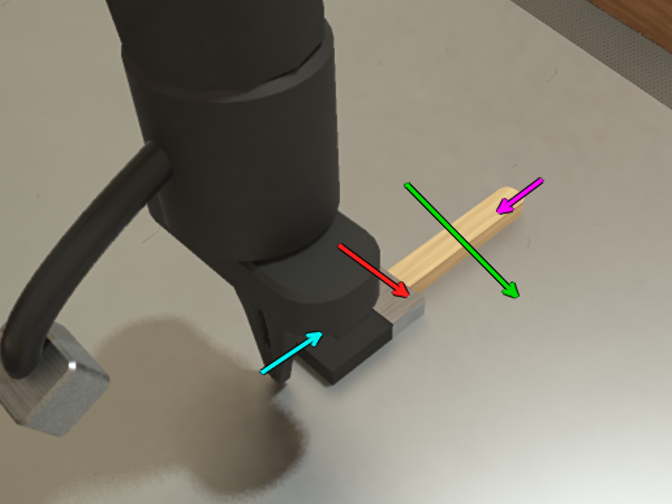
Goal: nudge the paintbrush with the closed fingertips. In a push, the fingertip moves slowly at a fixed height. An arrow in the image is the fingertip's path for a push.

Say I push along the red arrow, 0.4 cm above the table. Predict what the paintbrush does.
It slides, and turns counterclockwise by about 10° (seen from above).
